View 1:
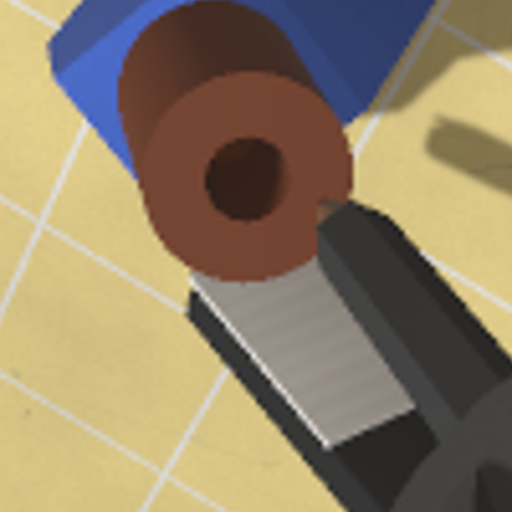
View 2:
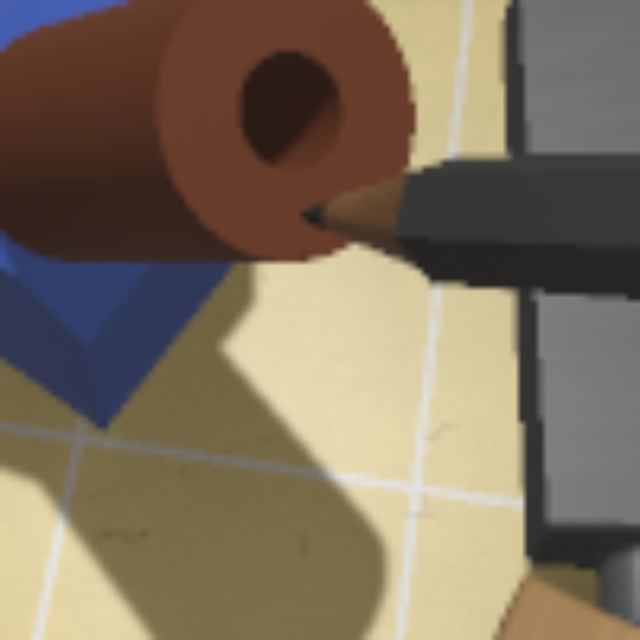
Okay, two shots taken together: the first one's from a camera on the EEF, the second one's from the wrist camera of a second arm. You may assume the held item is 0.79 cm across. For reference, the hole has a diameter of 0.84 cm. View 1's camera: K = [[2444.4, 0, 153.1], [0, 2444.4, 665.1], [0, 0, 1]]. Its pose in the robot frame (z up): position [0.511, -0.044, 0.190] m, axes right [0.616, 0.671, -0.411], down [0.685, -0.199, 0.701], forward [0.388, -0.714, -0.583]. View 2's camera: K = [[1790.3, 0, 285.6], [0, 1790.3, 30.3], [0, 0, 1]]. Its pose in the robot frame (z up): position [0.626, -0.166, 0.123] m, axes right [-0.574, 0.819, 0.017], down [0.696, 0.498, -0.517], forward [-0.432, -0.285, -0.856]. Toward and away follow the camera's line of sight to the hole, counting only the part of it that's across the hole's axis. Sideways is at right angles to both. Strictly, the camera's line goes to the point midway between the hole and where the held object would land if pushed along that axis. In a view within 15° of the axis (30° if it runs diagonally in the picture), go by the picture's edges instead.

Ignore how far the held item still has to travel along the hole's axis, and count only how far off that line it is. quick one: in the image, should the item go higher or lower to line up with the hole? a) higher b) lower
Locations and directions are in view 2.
a
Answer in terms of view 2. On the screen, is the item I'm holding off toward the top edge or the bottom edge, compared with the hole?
bottom
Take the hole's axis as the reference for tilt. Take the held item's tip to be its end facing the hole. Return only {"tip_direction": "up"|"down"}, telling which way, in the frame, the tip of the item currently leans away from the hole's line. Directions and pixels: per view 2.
{"tip_direction": "up"}
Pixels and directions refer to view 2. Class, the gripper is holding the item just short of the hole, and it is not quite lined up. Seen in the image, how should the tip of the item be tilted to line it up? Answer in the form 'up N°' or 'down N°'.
down 2°
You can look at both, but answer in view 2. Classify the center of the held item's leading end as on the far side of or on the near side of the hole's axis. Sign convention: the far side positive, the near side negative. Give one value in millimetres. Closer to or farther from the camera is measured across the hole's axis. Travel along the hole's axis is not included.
-1
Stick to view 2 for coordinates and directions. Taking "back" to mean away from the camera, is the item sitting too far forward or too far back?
too far forward
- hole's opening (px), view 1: x=247, y=179
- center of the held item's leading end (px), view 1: x=323, y=202
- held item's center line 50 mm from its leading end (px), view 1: x=441, y=354
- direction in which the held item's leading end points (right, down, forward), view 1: [-0.12, -0.41, 0.90]
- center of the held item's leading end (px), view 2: x=306, y=215
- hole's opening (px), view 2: x=291, y=110
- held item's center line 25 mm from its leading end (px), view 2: x=553, y=222
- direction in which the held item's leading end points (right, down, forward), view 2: [-0.54, 0.07, 0.84]
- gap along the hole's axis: 3 mm
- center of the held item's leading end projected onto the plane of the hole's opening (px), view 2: x=286, y=216
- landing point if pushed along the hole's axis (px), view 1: x=319, y=195
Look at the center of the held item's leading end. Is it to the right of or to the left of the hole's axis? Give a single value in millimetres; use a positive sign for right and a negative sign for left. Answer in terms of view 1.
6
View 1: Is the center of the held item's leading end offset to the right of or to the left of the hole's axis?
right
